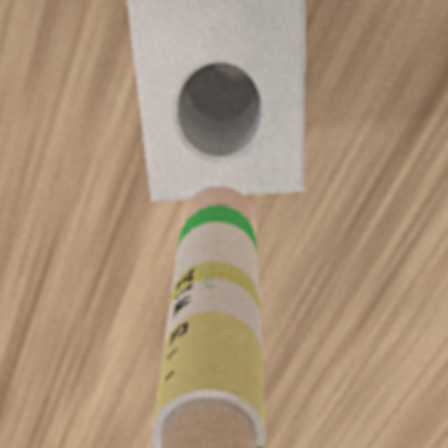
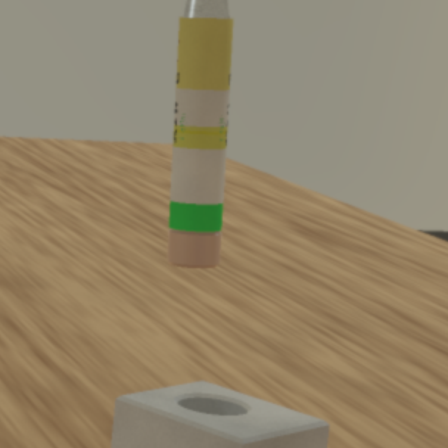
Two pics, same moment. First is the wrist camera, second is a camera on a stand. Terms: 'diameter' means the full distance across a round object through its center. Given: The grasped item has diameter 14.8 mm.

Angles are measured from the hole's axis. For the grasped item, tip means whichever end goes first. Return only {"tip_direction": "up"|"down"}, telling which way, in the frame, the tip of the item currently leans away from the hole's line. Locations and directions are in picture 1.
{"tip_direction": "up"}
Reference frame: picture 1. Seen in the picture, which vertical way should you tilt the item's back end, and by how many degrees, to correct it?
Up, 3°
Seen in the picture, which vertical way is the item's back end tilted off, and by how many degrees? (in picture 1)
Down, 3°
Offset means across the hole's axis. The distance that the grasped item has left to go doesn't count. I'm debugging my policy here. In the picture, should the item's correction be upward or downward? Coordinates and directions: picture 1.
Upward
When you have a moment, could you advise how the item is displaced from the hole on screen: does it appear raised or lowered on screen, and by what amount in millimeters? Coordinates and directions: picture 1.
Lowered, 12.0 mm
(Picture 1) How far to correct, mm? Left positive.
0.7 mm
